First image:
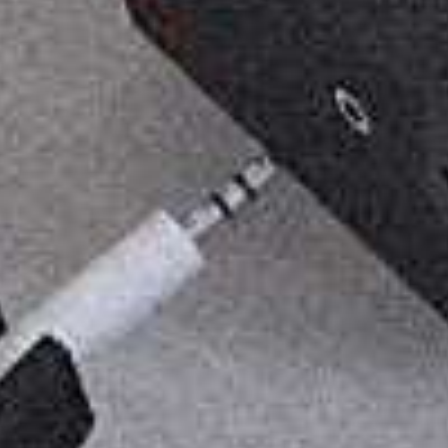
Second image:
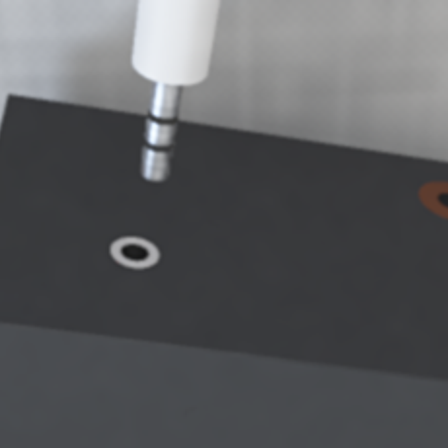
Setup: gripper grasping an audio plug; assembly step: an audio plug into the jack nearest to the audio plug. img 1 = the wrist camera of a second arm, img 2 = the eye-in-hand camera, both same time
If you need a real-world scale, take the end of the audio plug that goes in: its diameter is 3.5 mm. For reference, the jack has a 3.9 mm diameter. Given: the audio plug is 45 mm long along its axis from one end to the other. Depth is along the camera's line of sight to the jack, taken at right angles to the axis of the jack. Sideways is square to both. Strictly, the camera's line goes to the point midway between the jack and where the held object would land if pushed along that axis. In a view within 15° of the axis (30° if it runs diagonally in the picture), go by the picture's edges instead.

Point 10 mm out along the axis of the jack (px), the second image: [144, 186]
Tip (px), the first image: [273, 164]
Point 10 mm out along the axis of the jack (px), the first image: [287, 160]
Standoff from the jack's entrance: 11 mm
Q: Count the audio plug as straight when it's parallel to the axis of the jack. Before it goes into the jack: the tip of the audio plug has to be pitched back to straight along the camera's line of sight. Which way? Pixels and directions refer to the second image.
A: Away from the lens
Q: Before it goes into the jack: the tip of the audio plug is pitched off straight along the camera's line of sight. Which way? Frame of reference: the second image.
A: Toward the lens
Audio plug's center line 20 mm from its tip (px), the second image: [177, 13]
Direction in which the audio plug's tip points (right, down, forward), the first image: [0.73, -0.56, 0.39]
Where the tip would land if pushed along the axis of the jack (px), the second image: [142, 252]
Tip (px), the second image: [154, 176]
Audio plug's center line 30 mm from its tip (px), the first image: [72, 327]
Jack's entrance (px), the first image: [352, 110]
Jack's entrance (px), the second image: [134, 252]
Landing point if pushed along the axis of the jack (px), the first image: [347, 107]
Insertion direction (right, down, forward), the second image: [-0.17, 0.66, 0.73]
